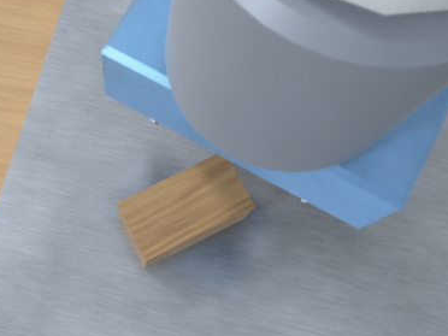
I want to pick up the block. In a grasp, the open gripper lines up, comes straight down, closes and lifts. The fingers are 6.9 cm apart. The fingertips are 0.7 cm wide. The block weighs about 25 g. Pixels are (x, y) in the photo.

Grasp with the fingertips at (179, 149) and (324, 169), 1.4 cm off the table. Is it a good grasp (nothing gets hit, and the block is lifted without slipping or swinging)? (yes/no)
no
